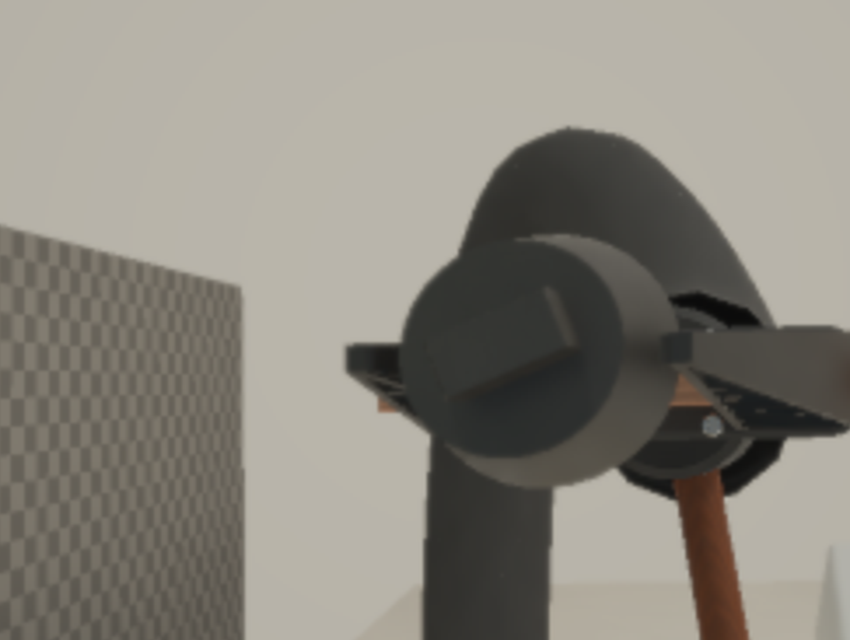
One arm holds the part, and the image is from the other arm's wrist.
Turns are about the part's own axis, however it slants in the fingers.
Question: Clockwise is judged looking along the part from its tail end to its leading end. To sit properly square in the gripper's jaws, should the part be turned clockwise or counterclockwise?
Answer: Counterclockwise
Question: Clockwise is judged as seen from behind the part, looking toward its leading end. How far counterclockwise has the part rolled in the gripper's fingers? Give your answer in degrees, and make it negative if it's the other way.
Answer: -21
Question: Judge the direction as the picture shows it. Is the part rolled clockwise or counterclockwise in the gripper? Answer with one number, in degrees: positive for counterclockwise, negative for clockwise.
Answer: 21
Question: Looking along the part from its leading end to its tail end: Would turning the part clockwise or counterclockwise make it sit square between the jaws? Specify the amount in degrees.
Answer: Clockwise, 21°
